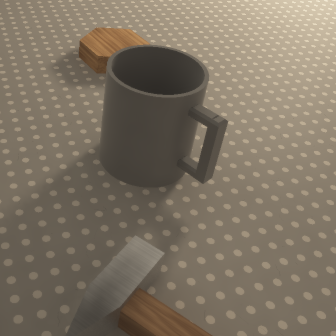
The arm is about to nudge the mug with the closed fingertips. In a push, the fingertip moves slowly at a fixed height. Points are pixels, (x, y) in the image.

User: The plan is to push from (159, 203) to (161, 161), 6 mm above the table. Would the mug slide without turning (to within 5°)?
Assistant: No
